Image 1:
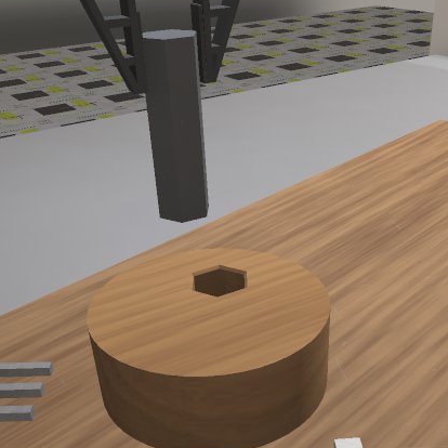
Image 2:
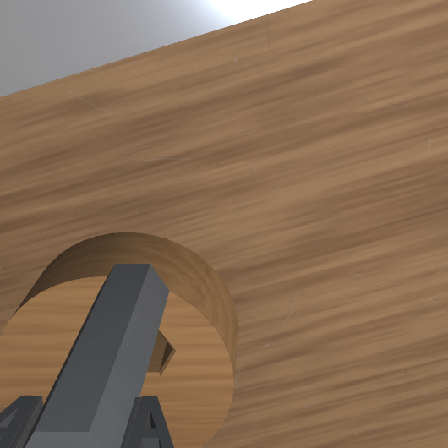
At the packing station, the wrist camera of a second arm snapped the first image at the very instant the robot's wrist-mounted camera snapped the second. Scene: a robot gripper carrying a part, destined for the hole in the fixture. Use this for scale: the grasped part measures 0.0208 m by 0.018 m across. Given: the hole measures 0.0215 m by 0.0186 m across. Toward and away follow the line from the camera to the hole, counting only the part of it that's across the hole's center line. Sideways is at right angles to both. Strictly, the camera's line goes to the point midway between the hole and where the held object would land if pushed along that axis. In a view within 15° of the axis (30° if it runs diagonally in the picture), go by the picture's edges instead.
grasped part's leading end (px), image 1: (184, 211)
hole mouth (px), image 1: (218, 280)
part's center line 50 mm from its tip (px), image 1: (171, 76)
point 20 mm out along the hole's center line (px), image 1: (214, 229)
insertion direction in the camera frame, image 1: [0.02, 0.83, 0.55]
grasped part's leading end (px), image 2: (134, 290)
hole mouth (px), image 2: (140, 351)
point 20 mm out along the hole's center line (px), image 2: (127, 394)
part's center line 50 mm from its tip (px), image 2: (85, 417)
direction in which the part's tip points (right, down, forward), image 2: [-0.01, -0.31, 0.95]
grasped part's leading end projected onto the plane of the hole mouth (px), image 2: (143, 266)
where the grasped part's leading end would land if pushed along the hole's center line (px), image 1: (187, 244)

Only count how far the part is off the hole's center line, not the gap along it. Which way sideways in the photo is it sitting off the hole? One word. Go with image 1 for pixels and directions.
left

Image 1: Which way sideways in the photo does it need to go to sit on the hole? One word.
right

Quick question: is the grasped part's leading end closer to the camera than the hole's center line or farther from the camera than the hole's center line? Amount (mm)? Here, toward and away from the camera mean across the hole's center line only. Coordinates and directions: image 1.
farther, 31.0 mm

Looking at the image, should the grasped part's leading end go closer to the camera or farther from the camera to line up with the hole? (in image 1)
closer
